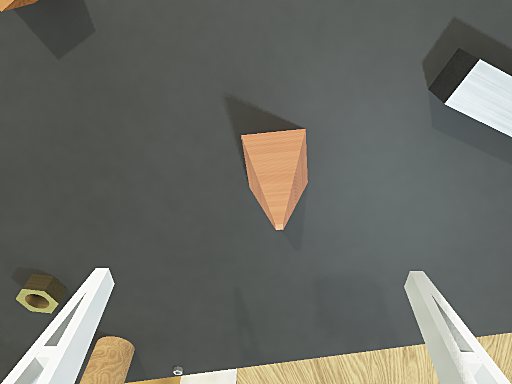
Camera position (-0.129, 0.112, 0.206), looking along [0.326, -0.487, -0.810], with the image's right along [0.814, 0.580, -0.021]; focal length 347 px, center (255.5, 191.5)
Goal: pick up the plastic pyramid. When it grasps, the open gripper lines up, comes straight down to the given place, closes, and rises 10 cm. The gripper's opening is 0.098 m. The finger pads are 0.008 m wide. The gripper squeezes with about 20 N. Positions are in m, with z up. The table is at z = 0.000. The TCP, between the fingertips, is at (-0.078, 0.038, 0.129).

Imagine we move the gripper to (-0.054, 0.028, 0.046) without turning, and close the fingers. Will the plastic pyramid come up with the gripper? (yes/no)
yes
